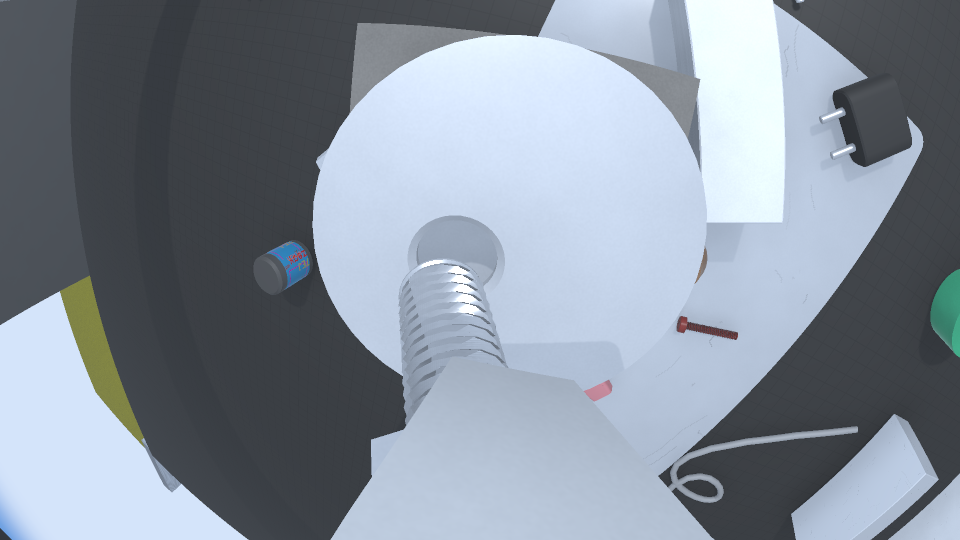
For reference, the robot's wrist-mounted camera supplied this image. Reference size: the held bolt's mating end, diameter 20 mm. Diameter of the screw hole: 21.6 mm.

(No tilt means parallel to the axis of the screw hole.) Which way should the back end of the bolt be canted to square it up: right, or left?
It should be canted left.

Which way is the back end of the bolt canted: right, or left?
It's canted right.

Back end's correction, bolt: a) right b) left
b

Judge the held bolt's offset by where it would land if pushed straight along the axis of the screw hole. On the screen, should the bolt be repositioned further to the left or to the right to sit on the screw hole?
It should be repositioned further to the right.

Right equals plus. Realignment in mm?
2.0 mm

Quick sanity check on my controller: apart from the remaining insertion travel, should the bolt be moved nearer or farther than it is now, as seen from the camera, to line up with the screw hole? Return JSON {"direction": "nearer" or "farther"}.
{"direction": "nearer"}

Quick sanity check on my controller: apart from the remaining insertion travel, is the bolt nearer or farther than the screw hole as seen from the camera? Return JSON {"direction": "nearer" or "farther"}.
{"direction": "farther"}

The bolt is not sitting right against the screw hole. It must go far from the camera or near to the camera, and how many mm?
Near to the camera, by 1.7 mm.

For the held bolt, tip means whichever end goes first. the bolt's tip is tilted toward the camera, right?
yes
